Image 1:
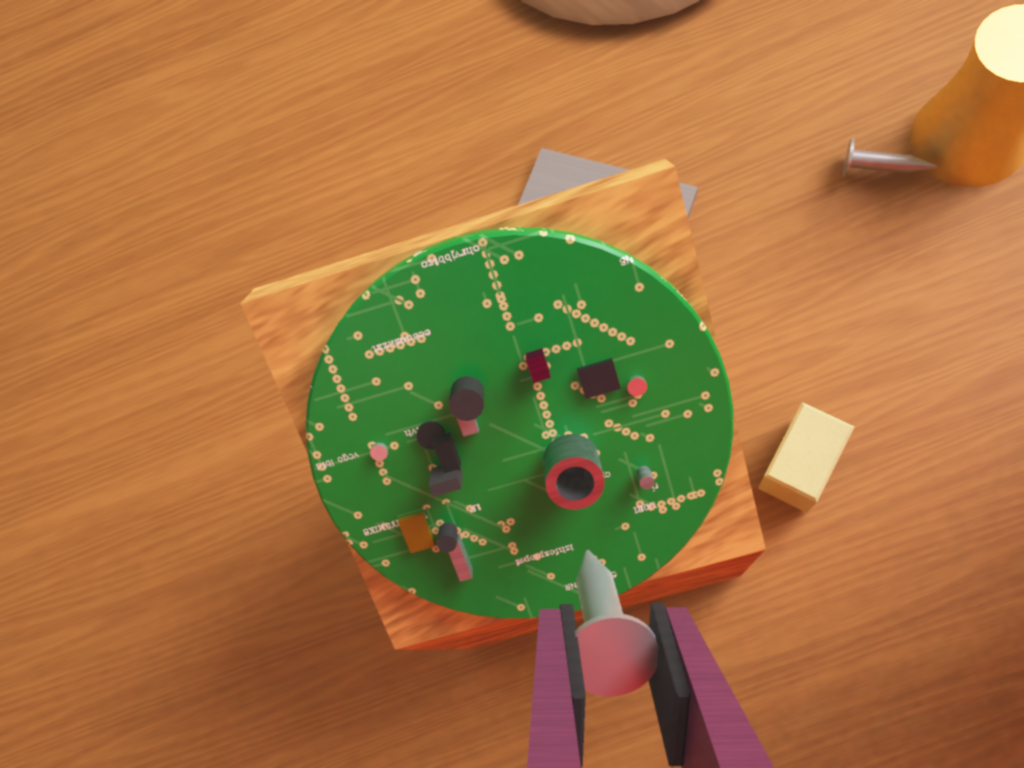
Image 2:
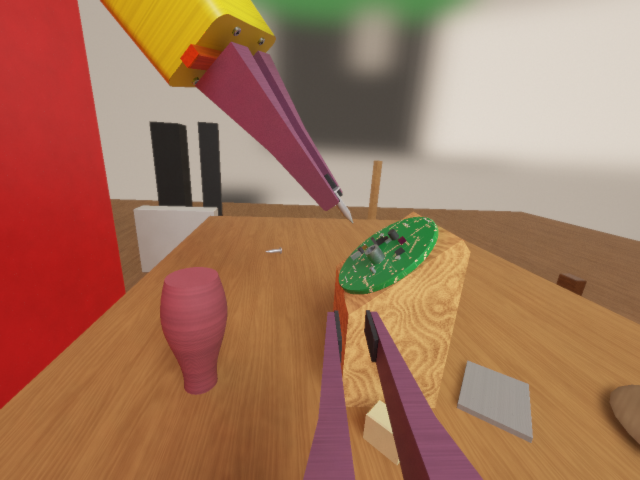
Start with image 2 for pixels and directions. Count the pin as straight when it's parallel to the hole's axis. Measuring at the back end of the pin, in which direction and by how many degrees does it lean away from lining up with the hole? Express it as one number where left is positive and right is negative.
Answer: -2°
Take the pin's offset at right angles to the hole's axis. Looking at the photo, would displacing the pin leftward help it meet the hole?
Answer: Yes
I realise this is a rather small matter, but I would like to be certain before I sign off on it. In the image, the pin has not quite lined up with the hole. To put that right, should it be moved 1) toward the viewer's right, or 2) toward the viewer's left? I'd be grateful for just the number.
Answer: 2
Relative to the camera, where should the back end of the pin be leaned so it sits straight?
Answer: Away from the camera
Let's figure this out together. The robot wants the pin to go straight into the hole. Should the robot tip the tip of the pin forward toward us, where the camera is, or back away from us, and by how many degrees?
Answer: Forward toward us, 2 degrees.
